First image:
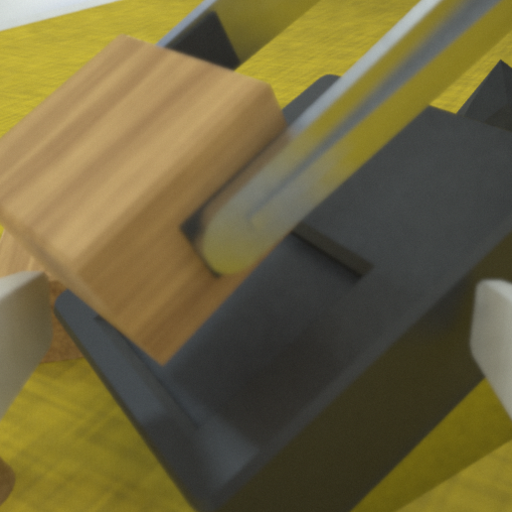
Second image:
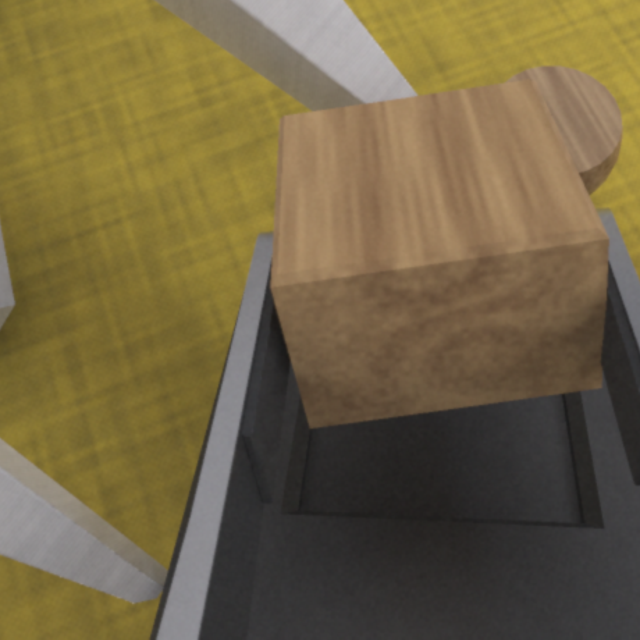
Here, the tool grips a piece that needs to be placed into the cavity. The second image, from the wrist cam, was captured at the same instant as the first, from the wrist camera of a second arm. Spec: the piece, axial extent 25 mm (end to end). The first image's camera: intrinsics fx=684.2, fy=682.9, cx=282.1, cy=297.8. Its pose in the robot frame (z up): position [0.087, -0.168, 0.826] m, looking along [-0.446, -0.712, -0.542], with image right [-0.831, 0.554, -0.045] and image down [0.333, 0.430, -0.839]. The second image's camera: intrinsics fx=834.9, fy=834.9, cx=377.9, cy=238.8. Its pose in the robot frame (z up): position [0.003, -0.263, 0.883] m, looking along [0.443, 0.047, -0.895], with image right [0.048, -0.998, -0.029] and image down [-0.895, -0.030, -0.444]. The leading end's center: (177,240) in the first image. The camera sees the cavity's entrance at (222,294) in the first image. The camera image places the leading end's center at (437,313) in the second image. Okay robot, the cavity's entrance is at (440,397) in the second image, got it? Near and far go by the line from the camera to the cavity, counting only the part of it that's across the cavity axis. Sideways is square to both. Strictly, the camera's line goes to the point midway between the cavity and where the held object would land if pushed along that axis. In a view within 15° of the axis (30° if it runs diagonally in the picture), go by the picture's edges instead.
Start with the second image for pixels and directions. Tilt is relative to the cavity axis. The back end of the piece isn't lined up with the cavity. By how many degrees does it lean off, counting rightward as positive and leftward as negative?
-7°
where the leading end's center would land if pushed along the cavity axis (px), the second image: (433,392)
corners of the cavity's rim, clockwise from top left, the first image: (104,316), (245,196), (360,268), (191,422)
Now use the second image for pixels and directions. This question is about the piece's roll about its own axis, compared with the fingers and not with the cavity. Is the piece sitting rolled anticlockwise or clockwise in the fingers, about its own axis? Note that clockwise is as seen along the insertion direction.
anticlockwise
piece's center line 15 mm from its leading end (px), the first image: (135,180)
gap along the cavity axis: 0.0167 m
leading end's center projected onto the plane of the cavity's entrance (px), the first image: (221,299)
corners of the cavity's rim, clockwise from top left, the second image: (326,305), (555,313), (587,514), (296,501)
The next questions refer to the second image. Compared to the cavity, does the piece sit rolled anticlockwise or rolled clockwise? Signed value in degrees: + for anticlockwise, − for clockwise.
7
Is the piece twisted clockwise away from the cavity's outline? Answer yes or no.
No
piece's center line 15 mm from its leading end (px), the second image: (427,230)
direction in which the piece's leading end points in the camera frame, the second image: [0.13, 0.78, 0.61]
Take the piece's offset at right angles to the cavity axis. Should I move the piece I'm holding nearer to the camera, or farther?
I should move it nearer.
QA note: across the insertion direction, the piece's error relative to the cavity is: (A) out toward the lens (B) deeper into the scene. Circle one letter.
B
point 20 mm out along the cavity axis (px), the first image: (168,222)
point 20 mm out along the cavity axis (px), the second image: (446,300)
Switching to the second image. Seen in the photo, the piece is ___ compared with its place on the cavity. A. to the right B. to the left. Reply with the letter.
B
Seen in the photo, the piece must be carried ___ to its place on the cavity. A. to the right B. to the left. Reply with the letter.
A
